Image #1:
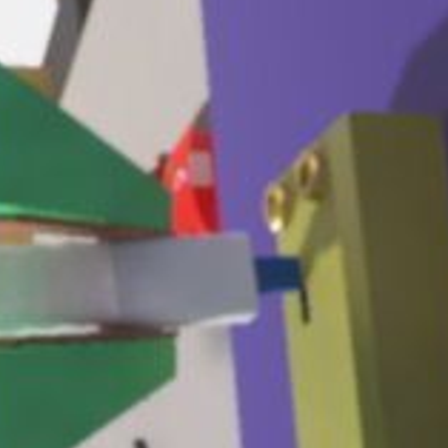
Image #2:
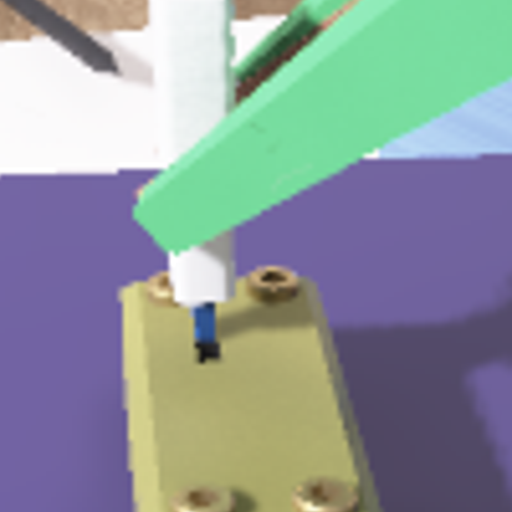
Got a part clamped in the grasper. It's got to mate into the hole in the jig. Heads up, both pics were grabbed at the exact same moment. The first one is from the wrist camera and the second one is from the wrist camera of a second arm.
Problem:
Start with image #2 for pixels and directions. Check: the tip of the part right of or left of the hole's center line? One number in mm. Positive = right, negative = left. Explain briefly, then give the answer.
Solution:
Tip at [204, 331], hole at [208, 351]
Gap along the axis ≈ 0.3 mm
Pushed straight in, it lands at [204, 334]
Its miss has a component of 3.9 px left
Scale that way ≈ 9.52 px/mm
Offset = 3.9 / 9.52 = 0.4 mm
Answer: -0.4
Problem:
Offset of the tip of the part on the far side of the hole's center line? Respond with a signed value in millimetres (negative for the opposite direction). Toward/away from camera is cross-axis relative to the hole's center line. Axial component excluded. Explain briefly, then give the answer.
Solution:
Image #2: tip at [204, 331], hole at [208, 351]
Image #1: tip at [298, 273], hole at [304, 304]
Let g be the gap along the axis, d the offset away from image #2's camera, and s the offset to the right in image #2
s ≈ -0.4 mm
In image #2 it looks 2.1 mm out along the axis: 0.87 g + 0.49 d = 2.1
In image #1 it looks -3.6 mm across the axis (down is positive): -0.99 d - 0.16 s = -3.6
Solving: g = 0.3 mm, d = 3.7 mm
Answer: 3.7
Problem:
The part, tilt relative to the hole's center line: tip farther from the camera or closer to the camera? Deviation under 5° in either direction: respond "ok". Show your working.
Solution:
Tip at [204, 331]
30 mm back along its center line: [194, 73]
If it were straight, that would be at [201, 66]
The difference has a component of 6.1 px closer to the camera
At about 3.63 px/mm, that's 6.1 / 3.63 = 1.7 mm
Its tail end leans asin(1.7 / 30) = 3° that way, so its tip points farther from the camera
Answer: ok
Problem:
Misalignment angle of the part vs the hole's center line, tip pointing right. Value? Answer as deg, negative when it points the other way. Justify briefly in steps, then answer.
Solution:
Tip at [204, 331]
30 mm back along its center line: [194, 73]
If it were straight, that would be at [201, 66]
The difference has a component of 7.1 px left
At about 10.12 px/mm, that's 7.1 / 10.12 = 0.7 mm
Its tail end leans asin(0.7 / 30) = 1° that way, so its tip points right
Answer: 1
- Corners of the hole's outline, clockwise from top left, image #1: [298, 288], [306, 282], [310, 321], [302, 326]
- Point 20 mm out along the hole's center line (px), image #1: [134, 307]
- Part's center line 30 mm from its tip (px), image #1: [38, 292]
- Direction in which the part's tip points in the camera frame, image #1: [0.95, -0.08, 0.32]
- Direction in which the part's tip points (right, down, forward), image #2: [0.06, 0.87, 0.48]
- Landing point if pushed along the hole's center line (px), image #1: [300, 273]
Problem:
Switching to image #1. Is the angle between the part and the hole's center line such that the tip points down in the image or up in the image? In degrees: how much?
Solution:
Up, 3°
